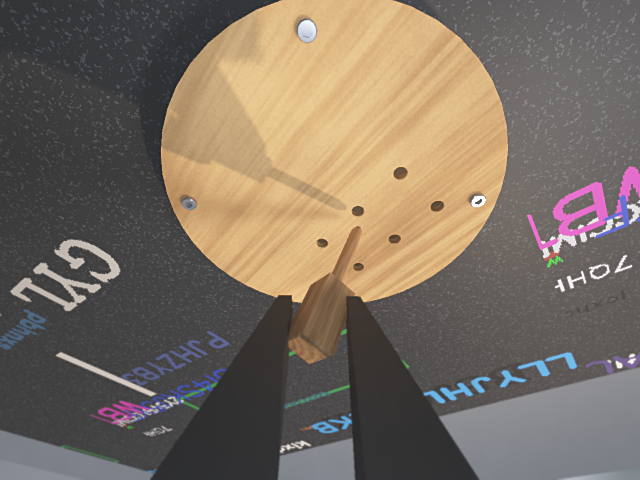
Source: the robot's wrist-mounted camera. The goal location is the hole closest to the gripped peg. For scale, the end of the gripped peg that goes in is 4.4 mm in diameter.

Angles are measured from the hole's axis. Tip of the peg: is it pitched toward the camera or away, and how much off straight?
Away, 4°

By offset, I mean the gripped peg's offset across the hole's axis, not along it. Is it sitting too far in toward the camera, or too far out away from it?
Too far out away from it

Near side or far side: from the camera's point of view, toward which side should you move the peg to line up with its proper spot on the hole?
Near side

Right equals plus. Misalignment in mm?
-0.6 mm

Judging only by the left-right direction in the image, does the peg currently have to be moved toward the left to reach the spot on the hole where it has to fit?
No

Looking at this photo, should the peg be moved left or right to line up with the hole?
It should be moved right.

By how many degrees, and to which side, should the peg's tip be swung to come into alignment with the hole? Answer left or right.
19 degrees, left

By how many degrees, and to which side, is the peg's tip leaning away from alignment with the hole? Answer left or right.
19 degrees, right

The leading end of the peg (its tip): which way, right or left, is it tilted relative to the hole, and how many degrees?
Right, 19°
